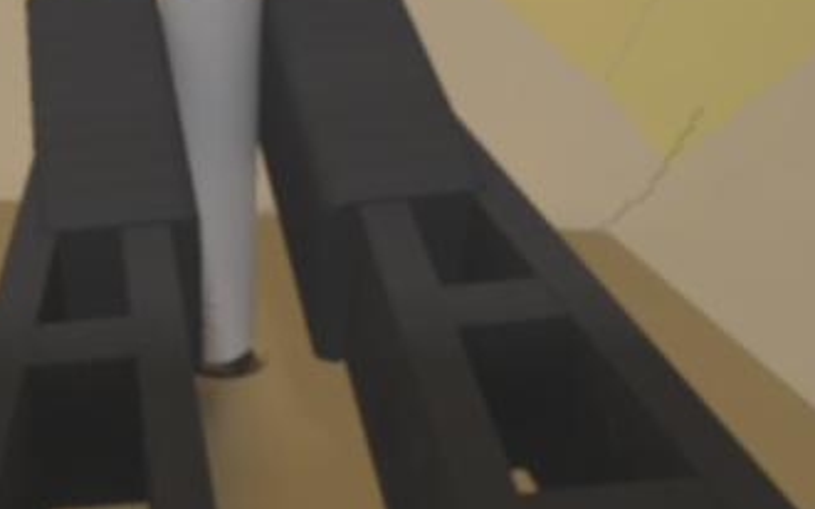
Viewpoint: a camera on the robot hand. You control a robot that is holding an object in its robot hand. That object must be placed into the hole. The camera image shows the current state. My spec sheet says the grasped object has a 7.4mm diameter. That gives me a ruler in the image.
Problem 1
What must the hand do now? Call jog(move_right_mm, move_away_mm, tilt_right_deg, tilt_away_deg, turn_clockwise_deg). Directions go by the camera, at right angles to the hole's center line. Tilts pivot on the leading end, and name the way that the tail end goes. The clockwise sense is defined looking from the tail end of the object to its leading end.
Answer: jog(-0.2, 2.2, 5, 23, 0)
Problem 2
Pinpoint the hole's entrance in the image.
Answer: (210, 349)
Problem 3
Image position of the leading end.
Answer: (213, 338)
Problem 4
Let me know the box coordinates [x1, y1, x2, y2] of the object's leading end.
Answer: [184, 316, 243, 361]
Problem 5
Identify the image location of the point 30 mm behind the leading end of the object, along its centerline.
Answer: (211, 86)
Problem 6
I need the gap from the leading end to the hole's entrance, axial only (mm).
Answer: 2 mm
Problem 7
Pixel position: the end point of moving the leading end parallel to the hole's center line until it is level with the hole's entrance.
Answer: (210, 360)
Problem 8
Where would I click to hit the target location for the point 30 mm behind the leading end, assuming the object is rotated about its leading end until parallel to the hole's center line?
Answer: (254, 25)
